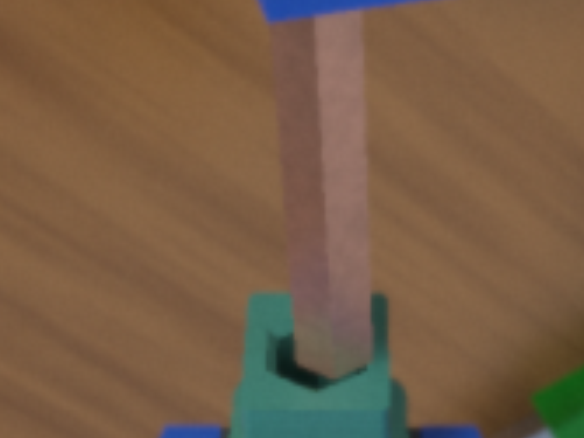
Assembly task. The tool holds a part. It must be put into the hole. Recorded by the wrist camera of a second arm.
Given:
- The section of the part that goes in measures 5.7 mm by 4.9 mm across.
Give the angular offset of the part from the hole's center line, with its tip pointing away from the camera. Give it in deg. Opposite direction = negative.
2

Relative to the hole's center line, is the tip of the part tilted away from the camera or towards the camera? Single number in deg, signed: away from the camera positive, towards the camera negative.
2

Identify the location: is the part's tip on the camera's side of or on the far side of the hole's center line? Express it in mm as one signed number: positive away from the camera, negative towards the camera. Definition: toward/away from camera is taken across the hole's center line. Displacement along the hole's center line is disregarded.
0

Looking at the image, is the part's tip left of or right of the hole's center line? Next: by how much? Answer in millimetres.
right, 1 mm

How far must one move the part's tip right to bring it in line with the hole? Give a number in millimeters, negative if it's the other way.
-1

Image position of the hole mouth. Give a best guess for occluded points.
(316, 349)

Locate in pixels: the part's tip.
(334, 349)

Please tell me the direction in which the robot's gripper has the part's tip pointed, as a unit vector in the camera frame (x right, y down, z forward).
[0.03, 0.75, 0.66]

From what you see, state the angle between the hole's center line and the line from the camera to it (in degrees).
43°

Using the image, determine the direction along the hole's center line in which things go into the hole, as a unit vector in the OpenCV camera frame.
[0.00, 0.78, 0.63]

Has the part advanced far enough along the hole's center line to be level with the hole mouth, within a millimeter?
yes

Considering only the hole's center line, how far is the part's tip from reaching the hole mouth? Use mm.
0 mm

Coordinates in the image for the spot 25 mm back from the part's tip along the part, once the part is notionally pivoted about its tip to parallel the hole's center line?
(330, 38)

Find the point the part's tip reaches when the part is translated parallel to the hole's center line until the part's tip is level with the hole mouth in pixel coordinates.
(334, 352)
